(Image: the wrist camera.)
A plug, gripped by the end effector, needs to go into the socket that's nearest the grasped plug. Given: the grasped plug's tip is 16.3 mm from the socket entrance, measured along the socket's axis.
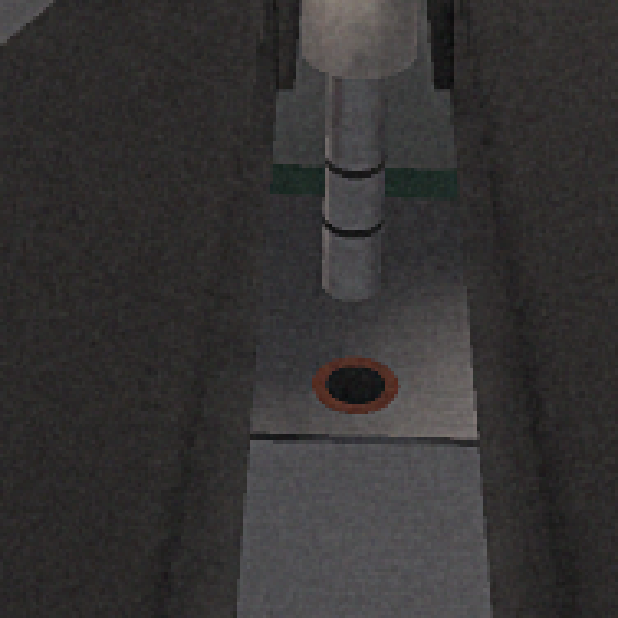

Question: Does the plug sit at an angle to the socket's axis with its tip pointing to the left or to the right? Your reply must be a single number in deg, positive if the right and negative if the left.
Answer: 0.1

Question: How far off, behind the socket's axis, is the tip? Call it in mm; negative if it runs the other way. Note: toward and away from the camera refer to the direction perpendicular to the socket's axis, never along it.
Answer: -4.3

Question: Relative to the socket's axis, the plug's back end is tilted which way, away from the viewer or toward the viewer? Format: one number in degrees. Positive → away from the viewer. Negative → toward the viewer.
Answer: -0.3
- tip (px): [350, 290]
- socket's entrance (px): [355, 385]
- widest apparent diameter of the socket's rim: 59 px
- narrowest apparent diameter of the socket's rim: 39 px
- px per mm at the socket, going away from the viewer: 5.7
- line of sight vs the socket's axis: 51.0°
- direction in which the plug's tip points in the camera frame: [-0.03, 0.92, 0.38]
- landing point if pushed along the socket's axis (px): [346, 409]
